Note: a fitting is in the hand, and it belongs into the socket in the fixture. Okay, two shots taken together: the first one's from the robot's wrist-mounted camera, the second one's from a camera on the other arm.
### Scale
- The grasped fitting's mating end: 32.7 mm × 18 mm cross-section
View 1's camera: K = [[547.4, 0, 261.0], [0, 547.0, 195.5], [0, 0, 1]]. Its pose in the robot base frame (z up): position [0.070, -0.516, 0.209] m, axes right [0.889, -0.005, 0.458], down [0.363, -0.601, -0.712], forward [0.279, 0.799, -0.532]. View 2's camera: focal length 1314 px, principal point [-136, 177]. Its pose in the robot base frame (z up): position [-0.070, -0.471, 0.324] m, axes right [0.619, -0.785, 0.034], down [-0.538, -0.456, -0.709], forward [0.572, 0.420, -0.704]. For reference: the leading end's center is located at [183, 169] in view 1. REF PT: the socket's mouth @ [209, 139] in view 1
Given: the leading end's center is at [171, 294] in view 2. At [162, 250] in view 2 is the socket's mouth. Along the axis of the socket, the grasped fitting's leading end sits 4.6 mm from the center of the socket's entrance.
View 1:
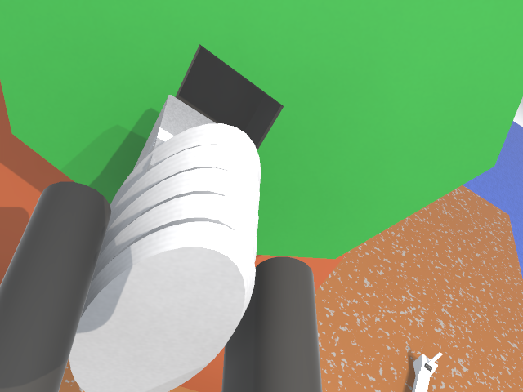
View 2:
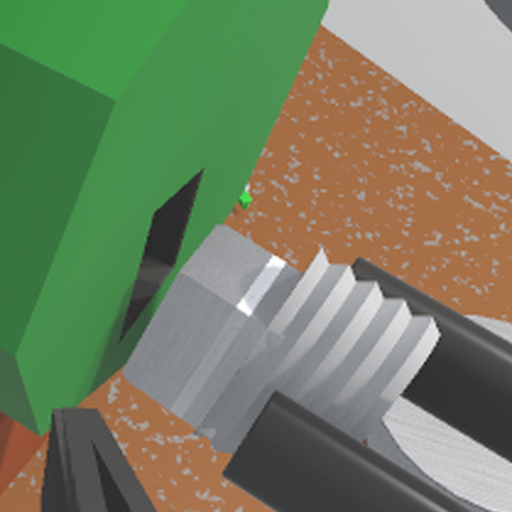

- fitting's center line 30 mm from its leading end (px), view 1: [158, 295]
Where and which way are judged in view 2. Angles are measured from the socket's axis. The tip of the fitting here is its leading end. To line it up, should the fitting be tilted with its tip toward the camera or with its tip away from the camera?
Tilt it 7.5° with its tip away from the camera.
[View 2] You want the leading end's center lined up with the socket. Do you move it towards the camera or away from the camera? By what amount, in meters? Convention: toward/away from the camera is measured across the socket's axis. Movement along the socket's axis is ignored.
towards, 0.0027 m
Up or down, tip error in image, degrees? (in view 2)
Up 4.5°
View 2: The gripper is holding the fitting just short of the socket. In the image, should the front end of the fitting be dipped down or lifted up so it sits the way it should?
down
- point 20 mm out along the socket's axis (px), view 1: [201, 199]
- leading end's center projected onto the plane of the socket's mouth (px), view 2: [148, 281]
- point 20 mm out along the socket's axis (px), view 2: [266, 306]
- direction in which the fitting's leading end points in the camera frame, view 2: [-0.79, -0.54, 0.29]
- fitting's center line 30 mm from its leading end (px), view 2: [323, 394]
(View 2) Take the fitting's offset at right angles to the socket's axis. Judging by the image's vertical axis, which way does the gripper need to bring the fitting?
Up
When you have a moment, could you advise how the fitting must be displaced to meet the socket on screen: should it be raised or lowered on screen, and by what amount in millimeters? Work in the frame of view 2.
Raised, 6.0 mm
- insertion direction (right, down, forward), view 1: [-0.01, -0.60, 0.80]
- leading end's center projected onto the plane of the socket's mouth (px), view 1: [186, 156]
